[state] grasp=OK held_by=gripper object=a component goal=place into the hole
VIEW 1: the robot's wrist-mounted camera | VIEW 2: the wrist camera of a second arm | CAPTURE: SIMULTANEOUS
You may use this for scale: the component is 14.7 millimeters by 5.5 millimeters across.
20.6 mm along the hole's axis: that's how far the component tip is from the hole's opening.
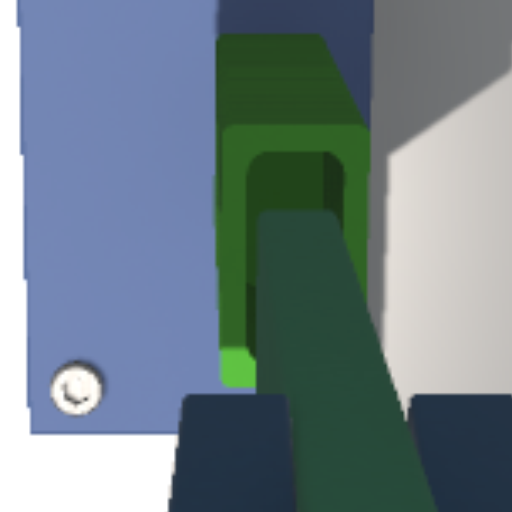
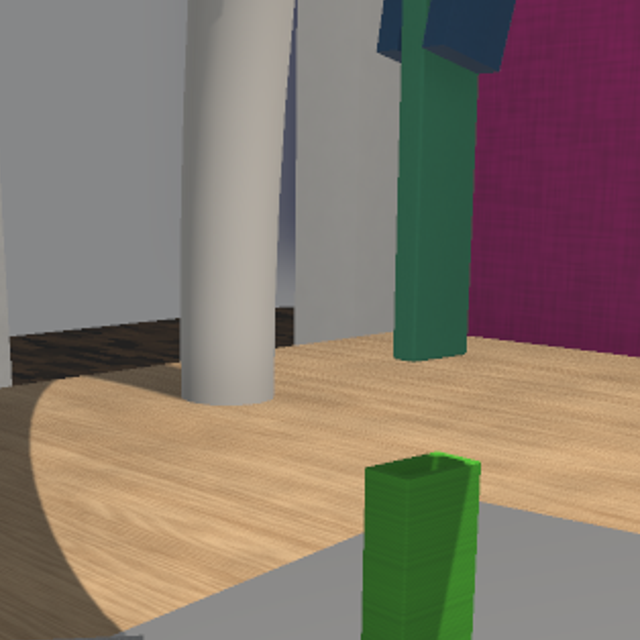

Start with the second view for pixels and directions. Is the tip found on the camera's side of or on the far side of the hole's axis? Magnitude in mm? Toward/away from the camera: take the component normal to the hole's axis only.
Camera's side, 0.7 mm
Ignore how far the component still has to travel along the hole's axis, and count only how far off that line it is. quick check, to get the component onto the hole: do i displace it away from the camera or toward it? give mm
away from the camera, 0.7 mm
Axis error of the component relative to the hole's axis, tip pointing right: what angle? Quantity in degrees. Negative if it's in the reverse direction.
0
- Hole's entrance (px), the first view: [294, 259]
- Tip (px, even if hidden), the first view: [295, 314]
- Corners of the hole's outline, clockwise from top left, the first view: [246, 150], [345, 150], [340, 363], [245, 363]
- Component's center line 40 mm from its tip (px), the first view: [329, 481]
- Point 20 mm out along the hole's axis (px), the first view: [306, 316]
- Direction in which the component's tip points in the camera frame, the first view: [0.00, -0.34, 0.94]
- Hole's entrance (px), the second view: [423, 464]
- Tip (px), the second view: [430, 357]
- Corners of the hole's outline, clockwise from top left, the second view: [378, 468], [438, 454], [468, 461], [407, 476]
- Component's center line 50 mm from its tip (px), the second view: [440, 67]
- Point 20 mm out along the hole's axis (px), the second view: [427, 359]
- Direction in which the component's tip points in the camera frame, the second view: [0.00, 0.97, 0.26]
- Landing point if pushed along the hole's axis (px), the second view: [425, 465]
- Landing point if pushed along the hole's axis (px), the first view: [284, 256]
